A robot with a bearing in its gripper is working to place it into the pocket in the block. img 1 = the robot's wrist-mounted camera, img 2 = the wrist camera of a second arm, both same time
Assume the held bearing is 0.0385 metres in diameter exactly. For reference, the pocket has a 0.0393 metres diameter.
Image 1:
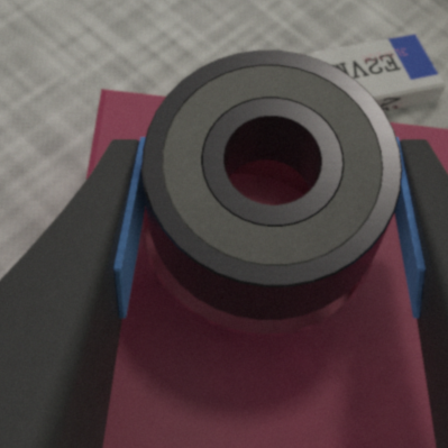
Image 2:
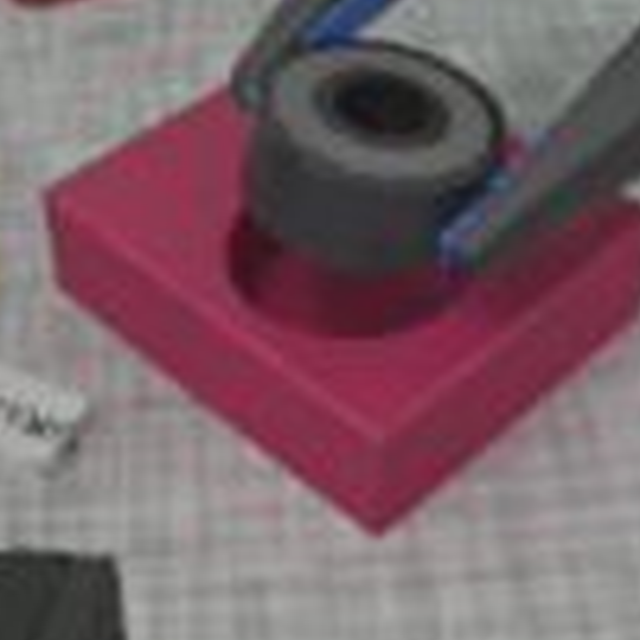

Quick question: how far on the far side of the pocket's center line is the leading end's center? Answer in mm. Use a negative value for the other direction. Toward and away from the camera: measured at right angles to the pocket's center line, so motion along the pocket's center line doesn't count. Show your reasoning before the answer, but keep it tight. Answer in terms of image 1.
Image 1: leading end at [266, 201], pocket at [259, 222]
Image 2: leading end at [363, 190], pocket at [350, 247]
Let g be the gap along the axis, d the offset away from image 1's camera, and s the offset to the right in image 1
s ≈ 0.0 mm
In image 1 it looks 3.5 mm out along the axis: 0.52 g + 0.85 d = 3.5
In image 2 it looks 8.7 mm out along the axis: 0.74 g - 0.36 d + 0.57 s = 8.7
Solving: g = 10.6 mm, d = -2.4 mm
Final answer: -2.4
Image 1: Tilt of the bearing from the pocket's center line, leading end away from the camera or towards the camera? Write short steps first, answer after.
Leading end at [266, 201]
10 mm back along its center line: [270, 174]
If it were straight, that would be at [277, 167]
The difference has a component of 8.8 px towards the camera
At about 5.44 px/mm, that's 8.8 / 5.44 = 1.6 mm
Its rear end leans asin(1.6 / 10) = 9° that way, so its leading end points away from the camera
Final answer: Away
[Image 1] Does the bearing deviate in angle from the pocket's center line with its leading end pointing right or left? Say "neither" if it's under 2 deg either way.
Right
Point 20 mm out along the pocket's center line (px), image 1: [280, 157]
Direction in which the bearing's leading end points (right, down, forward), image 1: [-0.06, 0.54, 0.84]
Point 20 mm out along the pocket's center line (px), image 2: [350, 147]
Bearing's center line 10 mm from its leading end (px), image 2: [375, 138]
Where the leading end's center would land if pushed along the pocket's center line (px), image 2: [363, 242]
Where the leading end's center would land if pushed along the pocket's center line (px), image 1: [256, 233]
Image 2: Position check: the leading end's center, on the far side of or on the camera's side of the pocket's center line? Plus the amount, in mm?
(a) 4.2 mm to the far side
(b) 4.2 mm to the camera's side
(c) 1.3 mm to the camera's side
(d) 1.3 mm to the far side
d
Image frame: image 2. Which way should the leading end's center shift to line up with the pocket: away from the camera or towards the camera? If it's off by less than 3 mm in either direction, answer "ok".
ok
